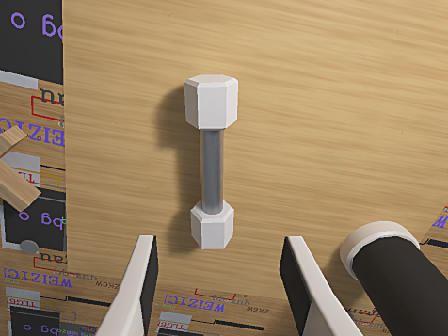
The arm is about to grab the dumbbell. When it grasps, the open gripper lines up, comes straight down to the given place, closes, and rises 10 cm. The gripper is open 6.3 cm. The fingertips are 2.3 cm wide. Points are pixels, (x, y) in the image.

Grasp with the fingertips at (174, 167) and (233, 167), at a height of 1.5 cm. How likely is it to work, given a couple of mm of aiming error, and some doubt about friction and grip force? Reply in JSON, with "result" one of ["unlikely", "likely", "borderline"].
{"result": "likely"}
